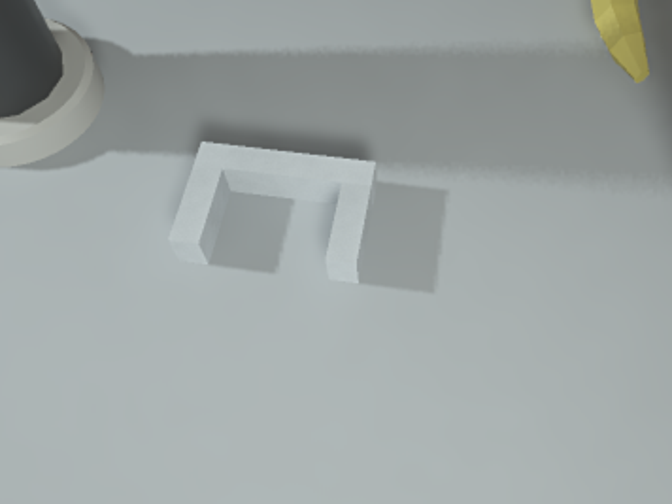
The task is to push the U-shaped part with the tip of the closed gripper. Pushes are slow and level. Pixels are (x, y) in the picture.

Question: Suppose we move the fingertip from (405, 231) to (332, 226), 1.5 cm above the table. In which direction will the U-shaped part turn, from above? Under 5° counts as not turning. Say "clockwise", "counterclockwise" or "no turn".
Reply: clockwise

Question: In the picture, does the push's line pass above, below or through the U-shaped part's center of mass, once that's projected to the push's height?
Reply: Below it

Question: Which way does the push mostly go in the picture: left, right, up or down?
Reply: left
